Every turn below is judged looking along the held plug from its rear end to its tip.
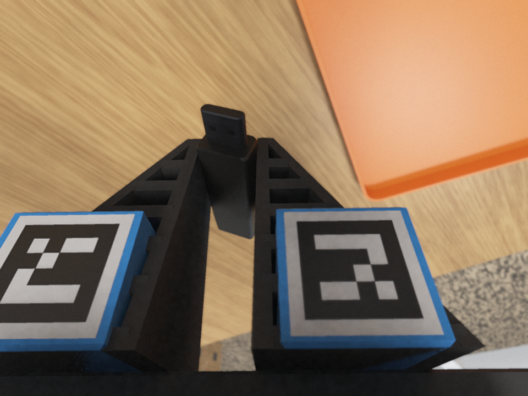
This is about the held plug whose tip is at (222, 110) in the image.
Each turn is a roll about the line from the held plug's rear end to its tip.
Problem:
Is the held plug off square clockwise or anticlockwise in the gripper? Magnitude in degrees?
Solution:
Anticlockwise, 21°
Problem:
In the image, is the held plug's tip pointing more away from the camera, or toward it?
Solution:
Toward
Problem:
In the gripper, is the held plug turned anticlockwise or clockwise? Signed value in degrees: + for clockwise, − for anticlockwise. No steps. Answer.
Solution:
-21
